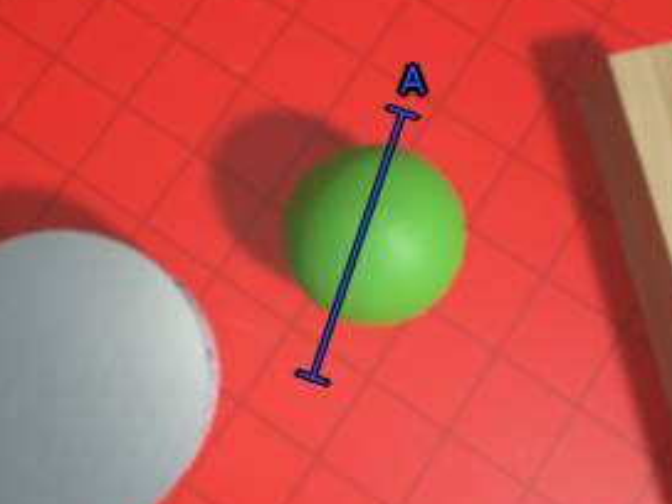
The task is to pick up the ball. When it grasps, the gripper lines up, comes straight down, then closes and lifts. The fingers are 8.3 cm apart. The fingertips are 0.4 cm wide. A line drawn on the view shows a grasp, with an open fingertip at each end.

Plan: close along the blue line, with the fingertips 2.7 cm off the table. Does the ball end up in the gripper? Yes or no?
Yes
